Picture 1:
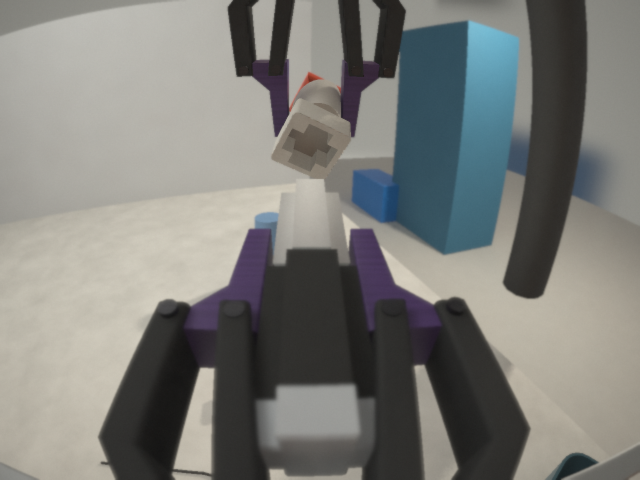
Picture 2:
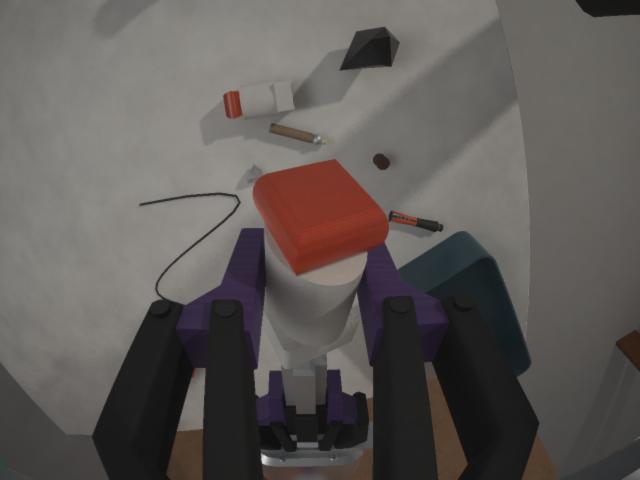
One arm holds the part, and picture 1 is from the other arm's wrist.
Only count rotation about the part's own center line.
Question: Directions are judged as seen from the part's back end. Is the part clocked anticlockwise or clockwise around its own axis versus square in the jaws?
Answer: Anticlockwise
